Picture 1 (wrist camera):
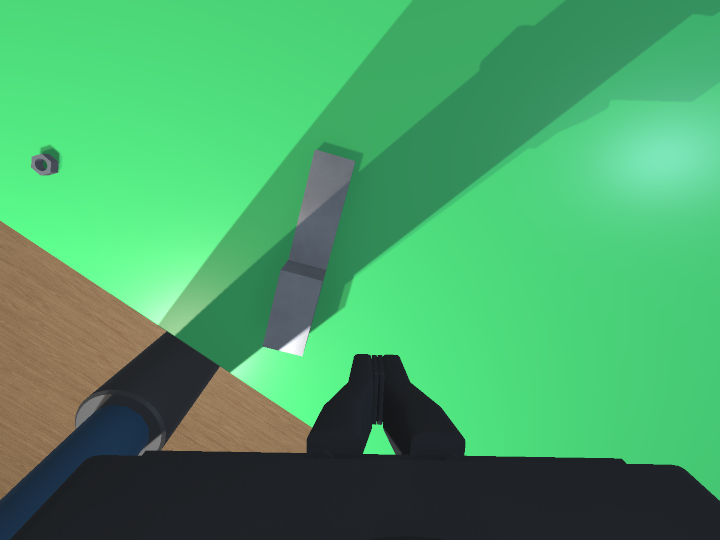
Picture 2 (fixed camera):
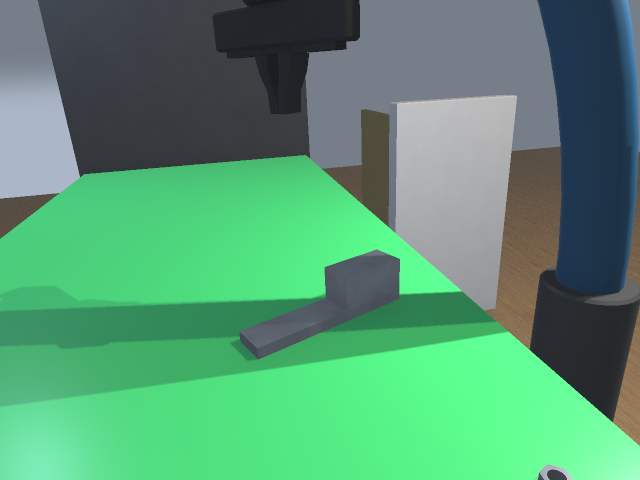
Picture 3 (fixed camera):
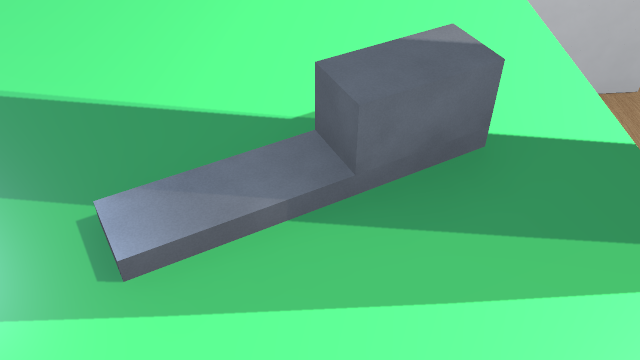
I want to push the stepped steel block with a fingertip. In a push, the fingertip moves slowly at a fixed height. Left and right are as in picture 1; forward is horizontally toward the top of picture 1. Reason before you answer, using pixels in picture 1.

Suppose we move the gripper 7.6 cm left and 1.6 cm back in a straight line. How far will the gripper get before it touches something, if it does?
Path of the gripper's tip: [375, 379] to [199, 413]
Height above the table: 19.6 cm to 19.6 cm
Nothing is in the way.
Answer: All the way
